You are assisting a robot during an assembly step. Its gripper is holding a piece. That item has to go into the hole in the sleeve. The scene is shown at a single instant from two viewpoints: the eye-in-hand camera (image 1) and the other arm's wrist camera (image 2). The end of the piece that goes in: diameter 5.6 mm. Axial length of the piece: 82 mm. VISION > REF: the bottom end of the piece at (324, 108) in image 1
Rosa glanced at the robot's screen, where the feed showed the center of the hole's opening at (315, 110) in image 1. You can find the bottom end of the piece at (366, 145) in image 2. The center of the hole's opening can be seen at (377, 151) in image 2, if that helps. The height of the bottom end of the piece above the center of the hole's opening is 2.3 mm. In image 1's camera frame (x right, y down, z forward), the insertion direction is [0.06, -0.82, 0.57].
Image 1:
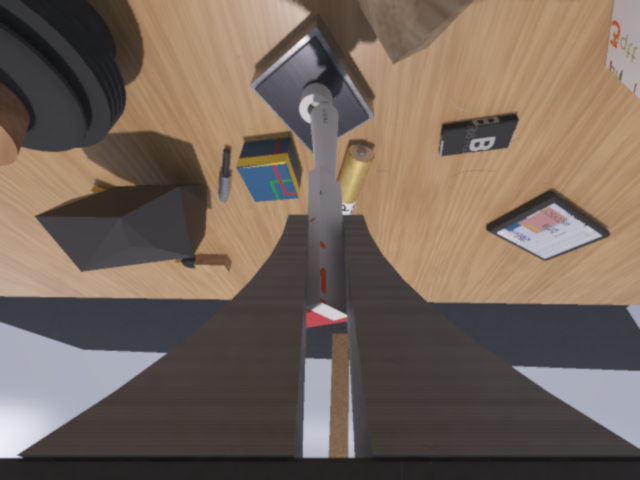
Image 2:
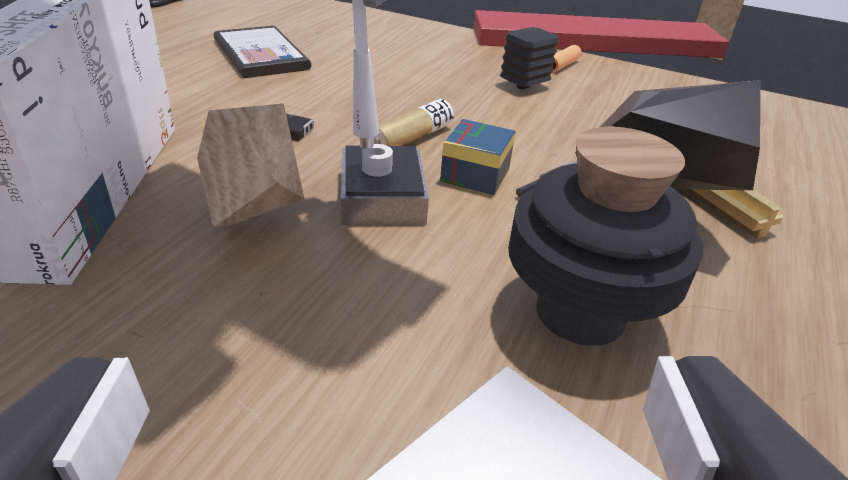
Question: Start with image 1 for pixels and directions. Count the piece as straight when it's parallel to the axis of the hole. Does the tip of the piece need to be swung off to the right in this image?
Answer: Yes.

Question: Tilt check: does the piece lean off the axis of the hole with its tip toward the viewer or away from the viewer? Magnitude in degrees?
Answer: 1.4 degrees away

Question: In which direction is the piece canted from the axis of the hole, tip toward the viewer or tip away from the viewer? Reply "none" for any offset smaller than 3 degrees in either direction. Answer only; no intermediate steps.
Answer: none

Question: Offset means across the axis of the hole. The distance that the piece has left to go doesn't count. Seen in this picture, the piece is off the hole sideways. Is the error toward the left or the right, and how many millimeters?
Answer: Toward the right, 3 mm

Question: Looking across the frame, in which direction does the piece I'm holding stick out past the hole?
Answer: To the right.

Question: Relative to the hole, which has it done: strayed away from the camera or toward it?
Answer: toward

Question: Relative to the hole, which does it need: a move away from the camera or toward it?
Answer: away
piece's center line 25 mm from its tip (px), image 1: (324, 149)
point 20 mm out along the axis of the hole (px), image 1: (311, 141)
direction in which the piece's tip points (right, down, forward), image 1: [0.00, -0.81, 0.58]
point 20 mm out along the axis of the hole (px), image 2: (378, 105)
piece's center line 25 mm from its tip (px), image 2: (363, 86)
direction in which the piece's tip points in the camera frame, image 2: [-0.01, 0.81, 0.59]
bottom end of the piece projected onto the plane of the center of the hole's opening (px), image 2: (366, 150)
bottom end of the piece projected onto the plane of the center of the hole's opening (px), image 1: (324, 104)

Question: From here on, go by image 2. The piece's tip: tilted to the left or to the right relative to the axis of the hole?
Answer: right
